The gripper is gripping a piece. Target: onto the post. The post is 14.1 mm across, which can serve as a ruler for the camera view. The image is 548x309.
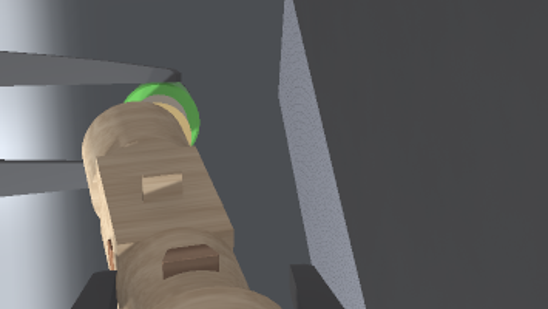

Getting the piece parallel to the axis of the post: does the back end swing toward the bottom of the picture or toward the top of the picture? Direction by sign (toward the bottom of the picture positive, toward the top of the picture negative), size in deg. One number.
-22
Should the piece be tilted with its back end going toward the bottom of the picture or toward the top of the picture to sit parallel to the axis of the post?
Up
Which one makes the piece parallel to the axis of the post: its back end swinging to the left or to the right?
Left
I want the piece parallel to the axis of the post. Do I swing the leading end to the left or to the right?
Right
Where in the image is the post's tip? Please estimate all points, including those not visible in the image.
[157, 137]
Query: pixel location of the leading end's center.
[133, 147]
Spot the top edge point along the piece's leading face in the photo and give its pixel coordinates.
[136, 100]
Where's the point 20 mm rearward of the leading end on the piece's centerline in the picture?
[152, 204]
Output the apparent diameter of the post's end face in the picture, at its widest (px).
69
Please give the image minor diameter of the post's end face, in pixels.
68
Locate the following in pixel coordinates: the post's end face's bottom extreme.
[157, 171]
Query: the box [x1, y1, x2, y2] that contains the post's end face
[123, 102, 191, 170]
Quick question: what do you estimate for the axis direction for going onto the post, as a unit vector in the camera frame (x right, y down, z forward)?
[-0.06, -0.10, 0.99]
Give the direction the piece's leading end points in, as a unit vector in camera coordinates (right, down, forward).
[-0.24, -0.46, 0.85]
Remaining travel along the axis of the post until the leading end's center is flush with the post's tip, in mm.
Unclear from nearly end-on: probably 14 to 33 mm. A look from the side would help.
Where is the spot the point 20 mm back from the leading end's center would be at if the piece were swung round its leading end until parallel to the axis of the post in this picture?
[128, 160]
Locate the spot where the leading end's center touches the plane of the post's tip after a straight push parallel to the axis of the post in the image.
[137, 137]
